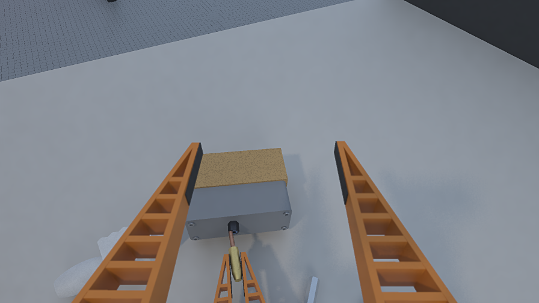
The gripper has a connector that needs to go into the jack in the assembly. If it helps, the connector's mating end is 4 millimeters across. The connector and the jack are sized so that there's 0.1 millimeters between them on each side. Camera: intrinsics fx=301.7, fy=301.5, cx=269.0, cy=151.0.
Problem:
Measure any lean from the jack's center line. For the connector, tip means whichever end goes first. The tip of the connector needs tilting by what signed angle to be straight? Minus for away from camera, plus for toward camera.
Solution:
+5°
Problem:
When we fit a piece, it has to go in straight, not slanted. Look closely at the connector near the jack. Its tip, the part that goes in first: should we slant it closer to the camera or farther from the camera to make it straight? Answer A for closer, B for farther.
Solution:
A
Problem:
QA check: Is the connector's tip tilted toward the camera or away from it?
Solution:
The tip is tilted 5° away from the camera.
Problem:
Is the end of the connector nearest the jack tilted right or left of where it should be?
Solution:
left
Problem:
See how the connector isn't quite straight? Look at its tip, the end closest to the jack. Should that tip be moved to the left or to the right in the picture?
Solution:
Right
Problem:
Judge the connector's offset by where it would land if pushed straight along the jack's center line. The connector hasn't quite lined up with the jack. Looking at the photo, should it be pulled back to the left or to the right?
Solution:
It should be pulled back to the right.
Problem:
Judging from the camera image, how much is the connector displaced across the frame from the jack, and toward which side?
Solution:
3.0 mm toward the left
